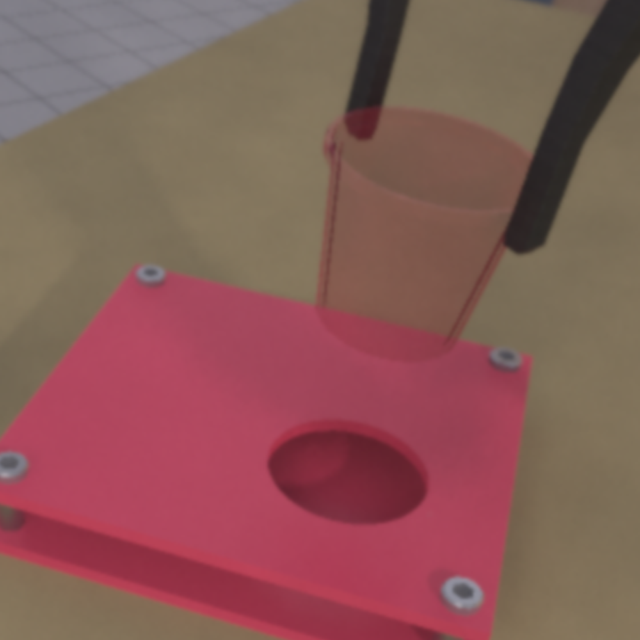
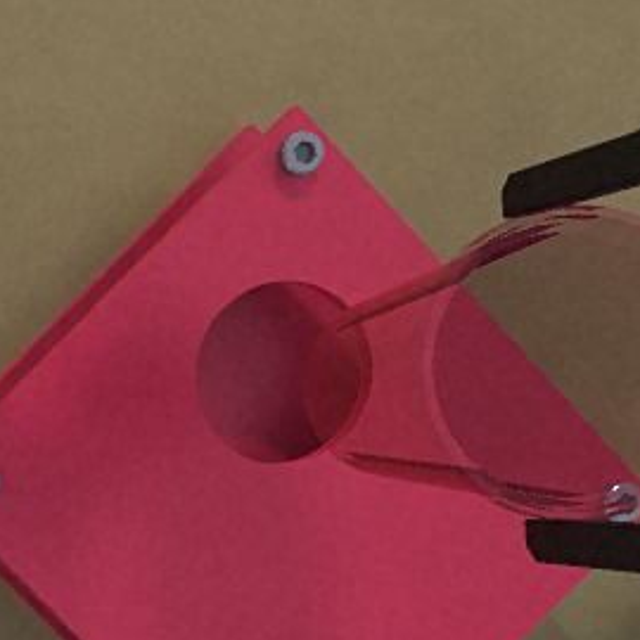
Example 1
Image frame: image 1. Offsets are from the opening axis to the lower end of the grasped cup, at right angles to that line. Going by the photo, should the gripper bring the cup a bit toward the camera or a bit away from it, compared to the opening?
A bit toward the camera, 5 mm.
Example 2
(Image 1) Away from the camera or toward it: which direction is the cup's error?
Away from the camera.
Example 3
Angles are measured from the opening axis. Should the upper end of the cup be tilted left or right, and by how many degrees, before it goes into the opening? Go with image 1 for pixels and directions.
Left, 4 degrees
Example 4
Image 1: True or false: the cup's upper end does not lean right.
false
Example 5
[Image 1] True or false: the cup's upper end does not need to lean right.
true
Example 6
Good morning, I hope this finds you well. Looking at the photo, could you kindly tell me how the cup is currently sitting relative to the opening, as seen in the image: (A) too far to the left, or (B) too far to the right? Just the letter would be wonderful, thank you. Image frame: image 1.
B
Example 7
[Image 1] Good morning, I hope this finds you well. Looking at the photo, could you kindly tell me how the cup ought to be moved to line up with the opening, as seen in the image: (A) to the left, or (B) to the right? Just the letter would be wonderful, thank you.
A
